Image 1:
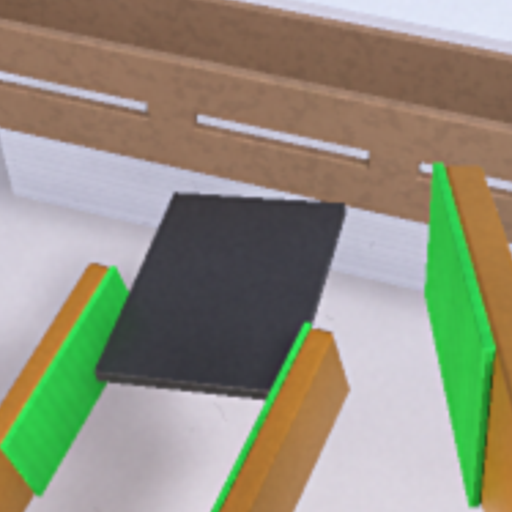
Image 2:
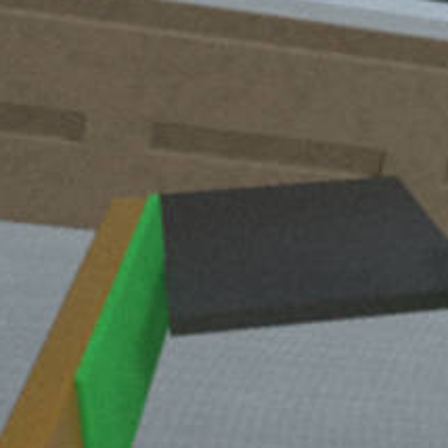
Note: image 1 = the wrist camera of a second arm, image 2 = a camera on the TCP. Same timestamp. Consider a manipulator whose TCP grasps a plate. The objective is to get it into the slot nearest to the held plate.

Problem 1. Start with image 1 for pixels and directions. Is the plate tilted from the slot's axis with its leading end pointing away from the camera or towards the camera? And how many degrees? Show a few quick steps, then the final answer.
Leading end at (259, 201)
30 mm back along its center line: (210, 331)
If it were straight, that would be at (206, 342)
The difference has a component of 11.3 px towards the camera
At about 3.17 px/mm, that's 11.3 / 3.17 = 3.6 mm
Its back end leans asin(3.6 / 30) = 7° that way, so its leading end points away from the camera
Answer: 7° away
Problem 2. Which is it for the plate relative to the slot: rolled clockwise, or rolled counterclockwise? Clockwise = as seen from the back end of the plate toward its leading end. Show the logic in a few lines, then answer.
Across its leading end, its midline runs from (175, 196) to (345, 207)
Matched to the slot, that would run from (173, 184) to (346, 219)
So it's rolled about 11° counterclockwise
Answer: counterclockwise
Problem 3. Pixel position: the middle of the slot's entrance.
(279, 140)
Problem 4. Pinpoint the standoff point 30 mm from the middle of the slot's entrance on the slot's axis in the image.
(230, 270)
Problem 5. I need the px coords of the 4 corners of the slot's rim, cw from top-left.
(193, 115), (367, 152), (366, 167), (194, 129)
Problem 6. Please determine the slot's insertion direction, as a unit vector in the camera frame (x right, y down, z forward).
[0.29, -0.72, 0.63]
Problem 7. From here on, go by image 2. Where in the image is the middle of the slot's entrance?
(269, 152)
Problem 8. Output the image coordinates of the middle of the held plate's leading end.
(279, 193)
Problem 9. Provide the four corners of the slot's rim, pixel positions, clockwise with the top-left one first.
(152, 124), (385, 152), (379, 178), (149, 151)
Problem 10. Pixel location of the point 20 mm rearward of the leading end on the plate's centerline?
(300, 241)
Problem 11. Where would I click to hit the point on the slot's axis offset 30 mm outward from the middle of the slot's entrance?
(286, 242)
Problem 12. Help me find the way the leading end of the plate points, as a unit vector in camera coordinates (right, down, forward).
[-0.20, -0.26, 0.94]
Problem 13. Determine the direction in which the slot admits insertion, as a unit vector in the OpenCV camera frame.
[-0.15, -0.37, 0.92]
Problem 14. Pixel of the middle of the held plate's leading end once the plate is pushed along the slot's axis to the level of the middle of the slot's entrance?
(271, 153)
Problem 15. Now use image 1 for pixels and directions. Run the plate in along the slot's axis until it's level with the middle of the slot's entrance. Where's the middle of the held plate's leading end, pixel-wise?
(281, 141)
